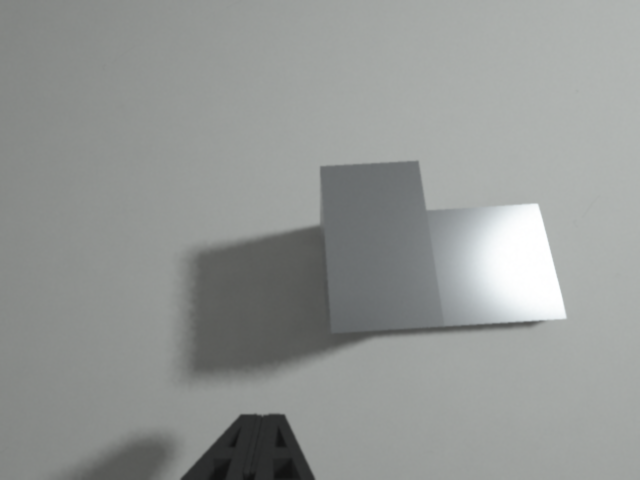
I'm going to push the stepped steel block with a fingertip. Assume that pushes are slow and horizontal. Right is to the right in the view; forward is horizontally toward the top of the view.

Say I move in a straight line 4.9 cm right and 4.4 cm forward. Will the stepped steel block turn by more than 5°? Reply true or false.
false

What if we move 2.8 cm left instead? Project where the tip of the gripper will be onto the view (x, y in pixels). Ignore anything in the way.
(166, 425)

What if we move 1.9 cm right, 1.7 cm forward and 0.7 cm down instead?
(326, 362)

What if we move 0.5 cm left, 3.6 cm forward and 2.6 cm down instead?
(265, 305)

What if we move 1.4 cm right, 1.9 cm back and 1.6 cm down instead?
(312, 477)
